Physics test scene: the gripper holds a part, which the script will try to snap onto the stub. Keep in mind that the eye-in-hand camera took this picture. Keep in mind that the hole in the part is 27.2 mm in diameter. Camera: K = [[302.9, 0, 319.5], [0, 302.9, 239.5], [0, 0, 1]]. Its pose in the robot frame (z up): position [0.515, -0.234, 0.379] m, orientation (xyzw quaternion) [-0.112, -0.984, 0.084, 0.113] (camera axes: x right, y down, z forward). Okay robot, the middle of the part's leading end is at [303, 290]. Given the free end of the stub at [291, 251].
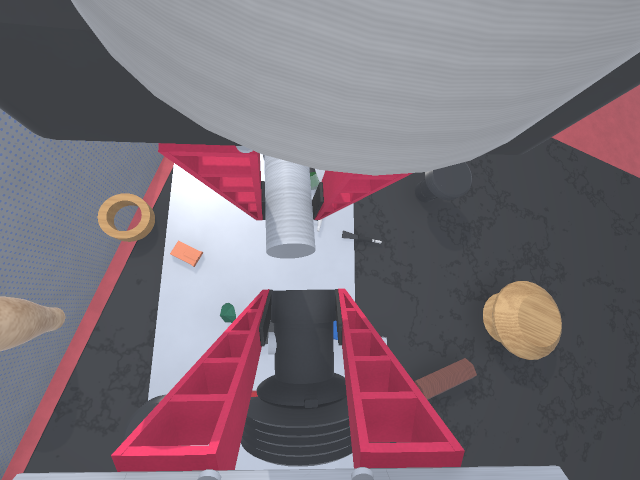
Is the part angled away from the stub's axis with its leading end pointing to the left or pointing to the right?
Right
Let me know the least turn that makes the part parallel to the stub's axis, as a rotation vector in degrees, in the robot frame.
[10, -2, 1]
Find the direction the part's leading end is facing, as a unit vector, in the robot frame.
[-0.22, -0.98, 0.02]
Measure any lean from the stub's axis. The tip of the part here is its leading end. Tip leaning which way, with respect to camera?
Toward the camera.
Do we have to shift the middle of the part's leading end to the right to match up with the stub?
No
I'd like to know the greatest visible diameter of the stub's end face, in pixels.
49 px
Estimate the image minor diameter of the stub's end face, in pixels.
15 px
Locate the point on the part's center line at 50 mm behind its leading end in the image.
[304, 398]
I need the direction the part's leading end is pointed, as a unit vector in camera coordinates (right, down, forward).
[-0.02, -0.99, 0.17]
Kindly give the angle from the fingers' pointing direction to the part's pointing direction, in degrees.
58°
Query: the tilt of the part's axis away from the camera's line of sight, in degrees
90°
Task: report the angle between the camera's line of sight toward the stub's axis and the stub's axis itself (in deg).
72°
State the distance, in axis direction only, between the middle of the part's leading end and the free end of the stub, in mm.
20.1 mm
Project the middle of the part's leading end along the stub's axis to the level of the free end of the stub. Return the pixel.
[301, 251]
